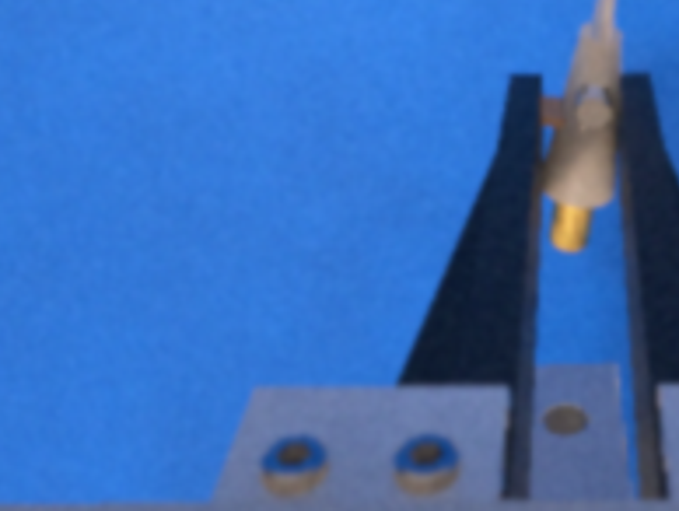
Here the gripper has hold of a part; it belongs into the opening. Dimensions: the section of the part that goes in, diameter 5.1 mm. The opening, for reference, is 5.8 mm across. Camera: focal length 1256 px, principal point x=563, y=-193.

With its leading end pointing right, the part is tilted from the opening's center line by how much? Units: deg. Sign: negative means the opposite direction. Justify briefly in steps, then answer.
Leading end at x=568, y=239
30 mm back along its center line: x=604, y=14
If it were straight, that would be at x=565, y=5
The difference has a component of 38.5 px right
At about 8.57 px/mm, that's 38.5 / 8.57 = 4.5 mm
Its rear end leans asin(4.5 / 30) = 9° that way, so its leading end points left
So: -9
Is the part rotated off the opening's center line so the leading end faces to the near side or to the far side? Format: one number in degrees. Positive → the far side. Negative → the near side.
4
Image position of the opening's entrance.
x=565, y=418
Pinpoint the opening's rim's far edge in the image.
x=565, y=404
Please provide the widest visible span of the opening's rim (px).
45 px
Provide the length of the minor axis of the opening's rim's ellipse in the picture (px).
30 px
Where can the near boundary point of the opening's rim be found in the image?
x=565, y=434
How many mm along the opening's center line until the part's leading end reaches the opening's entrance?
25.3 mm
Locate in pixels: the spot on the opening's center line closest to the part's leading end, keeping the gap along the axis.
x=562, y=235
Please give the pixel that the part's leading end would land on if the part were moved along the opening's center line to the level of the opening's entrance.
x=570, y=424
